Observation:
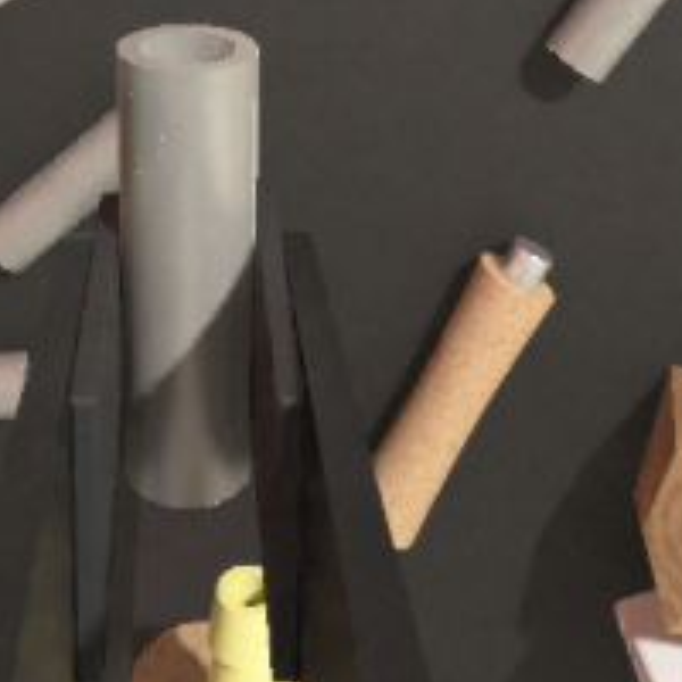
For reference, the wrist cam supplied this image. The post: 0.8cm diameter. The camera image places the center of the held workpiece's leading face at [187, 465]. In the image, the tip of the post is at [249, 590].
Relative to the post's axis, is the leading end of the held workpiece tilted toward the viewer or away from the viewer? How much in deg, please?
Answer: 0 deg

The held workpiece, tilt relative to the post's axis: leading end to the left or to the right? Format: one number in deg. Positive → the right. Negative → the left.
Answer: 0

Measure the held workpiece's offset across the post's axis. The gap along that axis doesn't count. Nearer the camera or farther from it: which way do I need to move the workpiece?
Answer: Nearer the camera.

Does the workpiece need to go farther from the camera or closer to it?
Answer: Closer to the camera, by 2.4 mm.
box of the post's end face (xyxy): [217, 565, 283, 616]
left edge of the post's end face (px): [216, 589]
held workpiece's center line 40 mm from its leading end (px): [187, 64]
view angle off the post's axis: 48 deg
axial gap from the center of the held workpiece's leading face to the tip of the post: 11.6 mm
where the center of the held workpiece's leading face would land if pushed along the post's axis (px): [187, 569]
